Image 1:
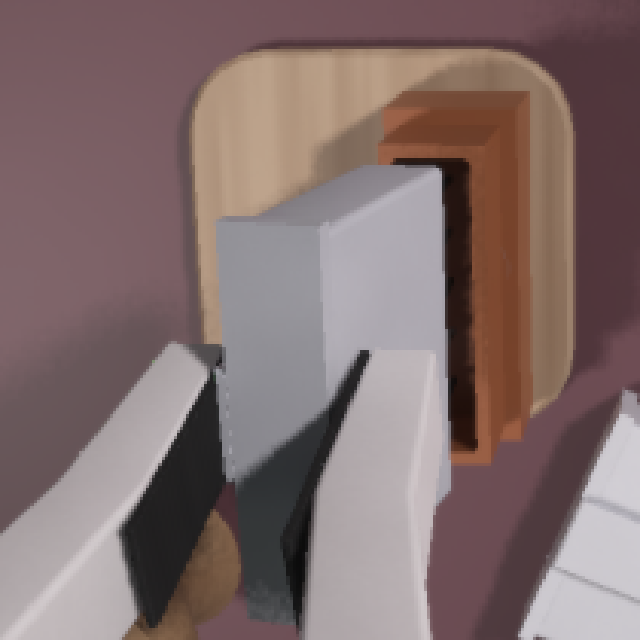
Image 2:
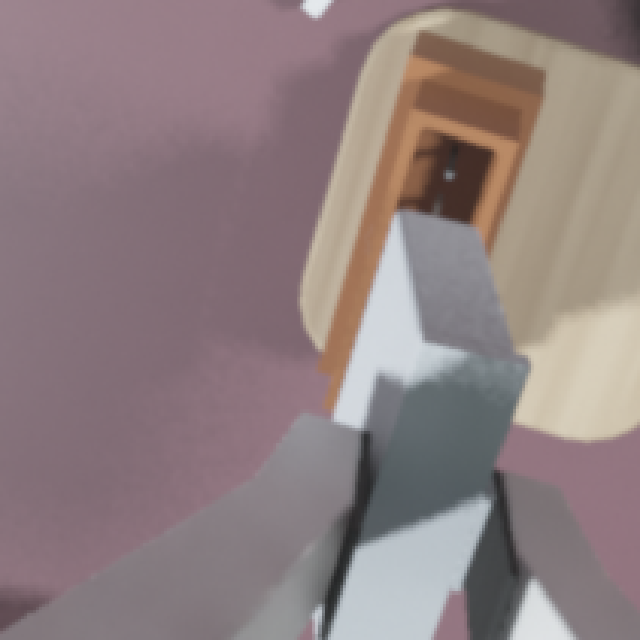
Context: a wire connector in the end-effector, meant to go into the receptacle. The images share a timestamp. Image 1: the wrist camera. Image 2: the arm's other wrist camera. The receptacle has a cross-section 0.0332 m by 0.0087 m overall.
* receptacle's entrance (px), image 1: (434, 309)
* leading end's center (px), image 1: (405, 331)
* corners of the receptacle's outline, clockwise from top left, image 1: (390, 158), (470, 158), (478, 453), (401, 451)
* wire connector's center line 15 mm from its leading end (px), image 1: (347, 378)
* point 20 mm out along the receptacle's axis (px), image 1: (399, 367)
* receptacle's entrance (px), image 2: (415, 282)
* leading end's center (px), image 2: (391, 368)
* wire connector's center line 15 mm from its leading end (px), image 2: (402, 444)
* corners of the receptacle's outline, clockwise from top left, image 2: (421, 125), (501, 151), (410, 424), (336, 401)
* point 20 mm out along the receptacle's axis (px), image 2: (398, 356)
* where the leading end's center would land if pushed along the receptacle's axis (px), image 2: (406, 304)
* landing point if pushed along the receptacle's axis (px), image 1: (435, 285)
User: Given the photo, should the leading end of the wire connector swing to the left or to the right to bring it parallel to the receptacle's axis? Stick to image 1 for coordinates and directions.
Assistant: left
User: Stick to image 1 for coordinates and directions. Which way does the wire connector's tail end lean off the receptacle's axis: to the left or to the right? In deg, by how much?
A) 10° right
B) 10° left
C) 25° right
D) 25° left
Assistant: B
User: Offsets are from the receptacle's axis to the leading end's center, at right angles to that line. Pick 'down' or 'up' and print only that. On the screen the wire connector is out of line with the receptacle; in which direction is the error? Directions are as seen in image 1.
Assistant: up
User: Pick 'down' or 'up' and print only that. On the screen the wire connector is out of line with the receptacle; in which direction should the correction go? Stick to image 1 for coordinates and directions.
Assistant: down
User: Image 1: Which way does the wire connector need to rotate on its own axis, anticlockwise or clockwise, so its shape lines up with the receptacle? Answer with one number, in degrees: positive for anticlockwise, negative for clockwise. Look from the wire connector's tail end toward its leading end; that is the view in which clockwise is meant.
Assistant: 0
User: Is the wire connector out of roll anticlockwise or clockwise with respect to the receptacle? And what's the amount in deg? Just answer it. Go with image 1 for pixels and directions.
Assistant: 0°
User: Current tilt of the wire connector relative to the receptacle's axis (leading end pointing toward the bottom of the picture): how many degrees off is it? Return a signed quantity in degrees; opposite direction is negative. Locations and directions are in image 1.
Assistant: 1
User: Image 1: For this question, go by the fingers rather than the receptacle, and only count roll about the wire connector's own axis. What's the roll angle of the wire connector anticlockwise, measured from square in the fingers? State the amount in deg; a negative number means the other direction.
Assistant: 0
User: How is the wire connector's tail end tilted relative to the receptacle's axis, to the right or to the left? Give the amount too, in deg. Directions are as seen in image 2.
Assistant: right, 10°
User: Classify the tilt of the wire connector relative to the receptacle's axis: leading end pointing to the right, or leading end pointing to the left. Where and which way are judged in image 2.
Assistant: left
